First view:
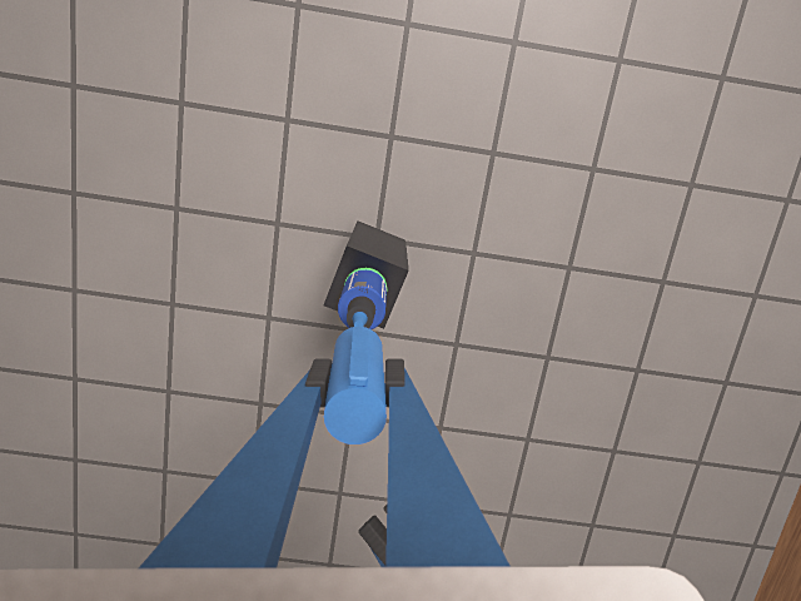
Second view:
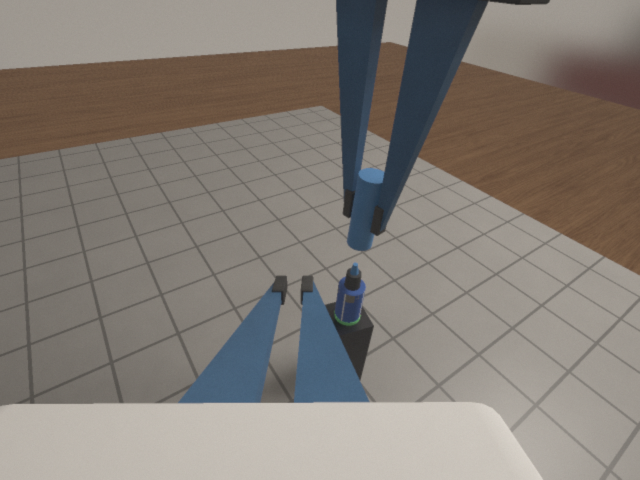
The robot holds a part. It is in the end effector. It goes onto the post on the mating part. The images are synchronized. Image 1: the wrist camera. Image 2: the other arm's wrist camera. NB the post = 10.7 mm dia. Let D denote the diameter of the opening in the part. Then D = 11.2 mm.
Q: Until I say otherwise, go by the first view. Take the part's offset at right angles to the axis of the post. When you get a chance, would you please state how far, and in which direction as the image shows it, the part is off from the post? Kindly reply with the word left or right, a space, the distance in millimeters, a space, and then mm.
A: right 1.4 mm

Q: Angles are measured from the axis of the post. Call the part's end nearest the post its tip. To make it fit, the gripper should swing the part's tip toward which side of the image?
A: Right

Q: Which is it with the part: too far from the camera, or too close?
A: Too far from the camera, 1.1 mm.

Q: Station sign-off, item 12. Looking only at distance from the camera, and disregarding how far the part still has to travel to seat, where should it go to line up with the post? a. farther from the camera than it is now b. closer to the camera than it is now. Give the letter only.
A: b
